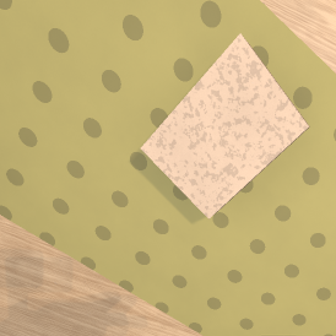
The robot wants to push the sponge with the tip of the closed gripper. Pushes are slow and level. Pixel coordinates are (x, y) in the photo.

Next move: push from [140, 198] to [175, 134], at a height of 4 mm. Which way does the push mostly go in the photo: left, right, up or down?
up

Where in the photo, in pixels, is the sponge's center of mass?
[228, 137]

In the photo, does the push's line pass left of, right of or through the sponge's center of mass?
Left of it

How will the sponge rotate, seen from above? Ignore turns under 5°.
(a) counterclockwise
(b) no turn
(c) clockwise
c
